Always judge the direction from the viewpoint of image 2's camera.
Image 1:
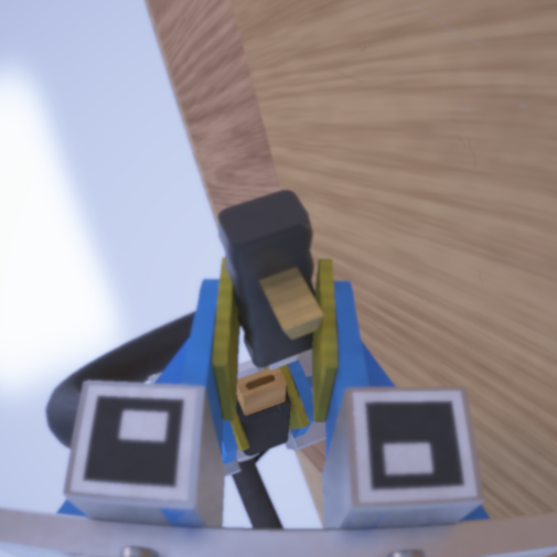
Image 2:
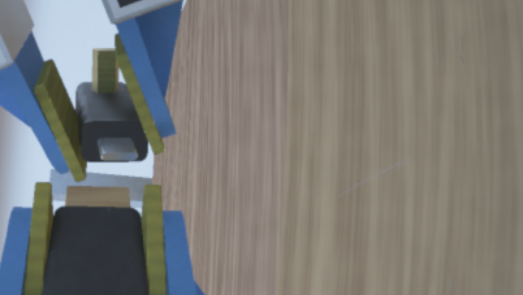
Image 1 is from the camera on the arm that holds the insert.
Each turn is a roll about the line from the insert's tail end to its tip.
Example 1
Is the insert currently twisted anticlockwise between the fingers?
No

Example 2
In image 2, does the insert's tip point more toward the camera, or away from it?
Toward

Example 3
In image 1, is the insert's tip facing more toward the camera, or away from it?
Away

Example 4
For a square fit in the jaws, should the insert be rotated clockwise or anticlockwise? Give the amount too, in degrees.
Anticlockwise, 22°
